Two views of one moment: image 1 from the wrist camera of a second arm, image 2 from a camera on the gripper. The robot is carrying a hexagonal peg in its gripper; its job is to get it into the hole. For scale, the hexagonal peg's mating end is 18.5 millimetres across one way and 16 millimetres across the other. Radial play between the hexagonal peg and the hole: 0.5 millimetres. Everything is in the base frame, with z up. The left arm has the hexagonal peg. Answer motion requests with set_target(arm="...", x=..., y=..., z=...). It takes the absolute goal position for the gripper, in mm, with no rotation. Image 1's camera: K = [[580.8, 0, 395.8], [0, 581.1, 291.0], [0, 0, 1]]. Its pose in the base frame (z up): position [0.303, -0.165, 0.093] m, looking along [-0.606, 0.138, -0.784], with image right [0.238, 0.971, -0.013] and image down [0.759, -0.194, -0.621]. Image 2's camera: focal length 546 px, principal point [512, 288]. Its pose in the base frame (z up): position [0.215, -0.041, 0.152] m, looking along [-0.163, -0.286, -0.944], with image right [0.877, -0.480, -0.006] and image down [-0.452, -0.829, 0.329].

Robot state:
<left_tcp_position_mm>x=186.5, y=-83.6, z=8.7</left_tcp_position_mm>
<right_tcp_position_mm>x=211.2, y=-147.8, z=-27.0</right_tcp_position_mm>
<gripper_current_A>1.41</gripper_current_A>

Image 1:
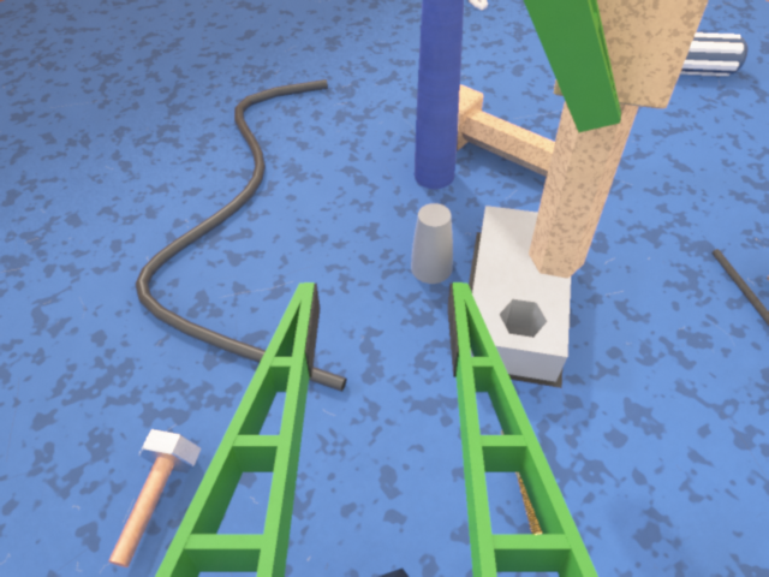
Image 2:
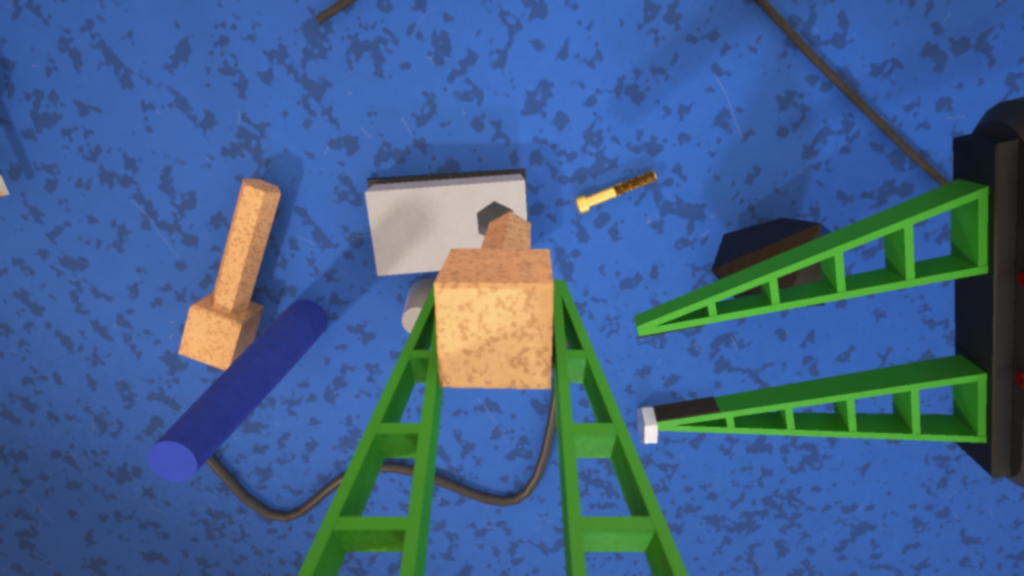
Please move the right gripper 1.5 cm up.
set_target(arm="right", x=211.2, y=-147.8, z=-12.0)
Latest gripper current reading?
1.41 A
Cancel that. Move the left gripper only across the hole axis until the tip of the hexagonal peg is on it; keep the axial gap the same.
set_target(arm="left", x=181.3, y=-86.0, z=9.0)
